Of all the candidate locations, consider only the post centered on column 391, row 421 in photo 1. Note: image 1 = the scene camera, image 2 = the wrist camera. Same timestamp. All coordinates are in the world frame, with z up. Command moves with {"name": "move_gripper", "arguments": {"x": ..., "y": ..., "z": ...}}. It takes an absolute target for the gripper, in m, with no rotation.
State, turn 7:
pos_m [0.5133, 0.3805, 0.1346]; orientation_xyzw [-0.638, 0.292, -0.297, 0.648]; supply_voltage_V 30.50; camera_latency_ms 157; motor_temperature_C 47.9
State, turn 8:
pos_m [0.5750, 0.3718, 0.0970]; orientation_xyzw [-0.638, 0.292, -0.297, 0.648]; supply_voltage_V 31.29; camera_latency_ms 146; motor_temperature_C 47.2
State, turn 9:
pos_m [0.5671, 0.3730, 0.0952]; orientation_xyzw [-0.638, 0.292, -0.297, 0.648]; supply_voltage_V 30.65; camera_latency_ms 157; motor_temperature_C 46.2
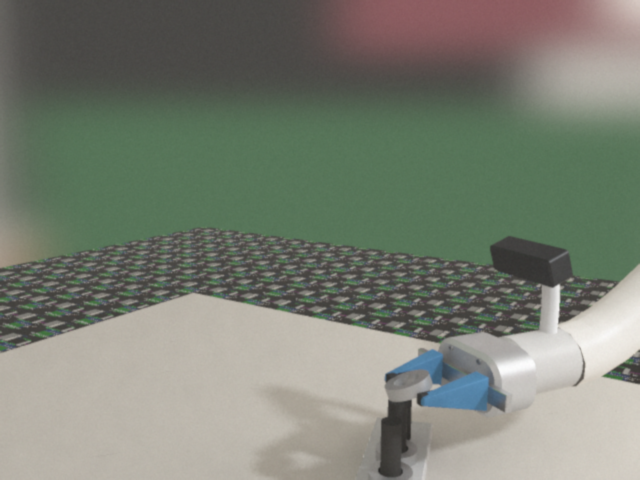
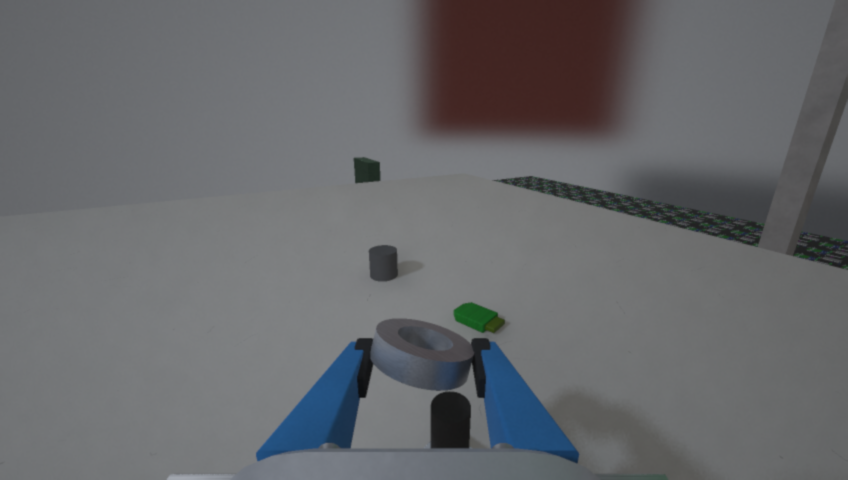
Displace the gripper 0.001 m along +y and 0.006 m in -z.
{"name": "move_gripper", "arguments": {"x": 0.5671, "y": 0.3740, "z": 0.0892}}
